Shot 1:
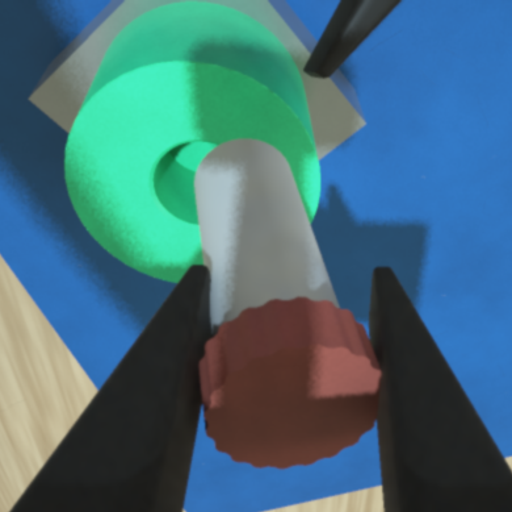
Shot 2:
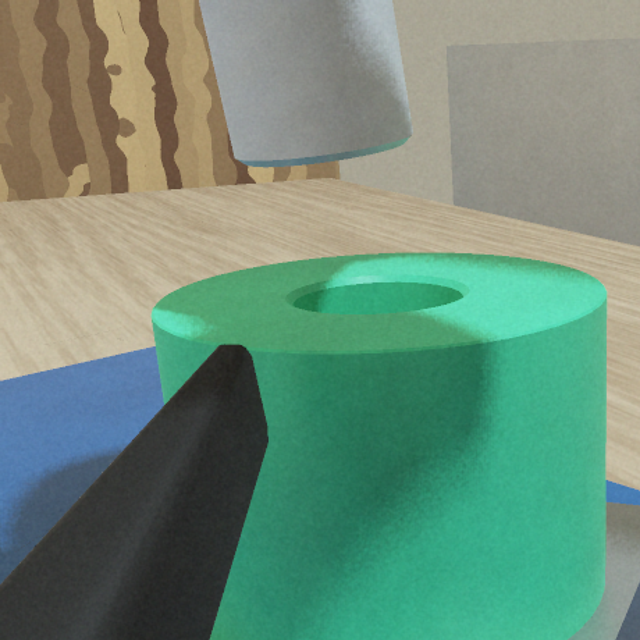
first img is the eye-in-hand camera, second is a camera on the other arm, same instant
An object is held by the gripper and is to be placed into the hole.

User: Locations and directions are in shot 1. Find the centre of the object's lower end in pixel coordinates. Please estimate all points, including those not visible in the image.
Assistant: [243, 182]
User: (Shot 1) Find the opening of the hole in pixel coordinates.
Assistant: [201, 187]
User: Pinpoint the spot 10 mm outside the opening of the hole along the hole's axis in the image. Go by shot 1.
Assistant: [199, 206]
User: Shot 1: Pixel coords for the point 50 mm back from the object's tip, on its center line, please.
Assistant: [276, 320]
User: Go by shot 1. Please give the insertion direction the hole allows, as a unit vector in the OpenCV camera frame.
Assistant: [-0.10, -0.65, 0.75]
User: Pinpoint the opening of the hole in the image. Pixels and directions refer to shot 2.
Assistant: [378, 292]
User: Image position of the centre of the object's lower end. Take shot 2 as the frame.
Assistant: [326, 151]
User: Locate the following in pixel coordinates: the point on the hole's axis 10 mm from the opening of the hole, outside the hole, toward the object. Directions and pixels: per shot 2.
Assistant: [374, 228]
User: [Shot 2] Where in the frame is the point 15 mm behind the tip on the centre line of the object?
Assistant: [303, 30]
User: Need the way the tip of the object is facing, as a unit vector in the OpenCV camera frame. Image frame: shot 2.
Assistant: [0.11, 0.92, 0.39]
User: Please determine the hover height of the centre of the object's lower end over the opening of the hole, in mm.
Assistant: 23 mm
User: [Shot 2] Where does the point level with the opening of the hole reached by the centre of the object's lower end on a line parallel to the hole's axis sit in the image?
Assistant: [341, 322]
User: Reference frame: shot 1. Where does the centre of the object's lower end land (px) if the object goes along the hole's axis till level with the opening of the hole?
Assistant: [243, 138]
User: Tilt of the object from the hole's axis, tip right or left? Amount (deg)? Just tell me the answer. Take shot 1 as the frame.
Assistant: left, 6°
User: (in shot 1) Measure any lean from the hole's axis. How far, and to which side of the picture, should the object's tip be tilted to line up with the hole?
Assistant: 6° to the right
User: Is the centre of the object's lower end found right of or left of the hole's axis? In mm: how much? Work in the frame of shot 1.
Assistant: right, 11 mm
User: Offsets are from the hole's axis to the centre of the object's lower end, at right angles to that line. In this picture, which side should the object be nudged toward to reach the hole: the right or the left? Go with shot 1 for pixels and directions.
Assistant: It should be nudged toward the left.
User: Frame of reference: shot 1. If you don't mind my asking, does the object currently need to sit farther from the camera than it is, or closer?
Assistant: farther
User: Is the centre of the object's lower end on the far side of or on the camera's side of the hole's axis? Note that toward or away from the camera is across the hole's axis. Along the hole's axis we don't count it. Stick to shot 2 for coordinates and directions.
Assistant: camera's side
